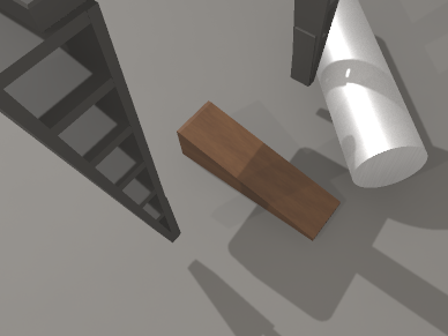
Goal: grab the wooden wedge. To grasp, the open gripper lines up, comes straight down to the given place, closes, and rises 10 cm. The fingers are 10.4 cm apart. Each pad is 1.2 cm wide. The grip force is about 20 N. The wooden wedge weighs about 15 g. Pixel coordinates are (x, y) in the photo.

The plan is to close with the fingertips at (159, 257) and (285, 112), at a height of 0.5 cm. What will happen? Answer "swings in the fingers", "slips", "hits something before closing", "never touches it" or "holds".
holds
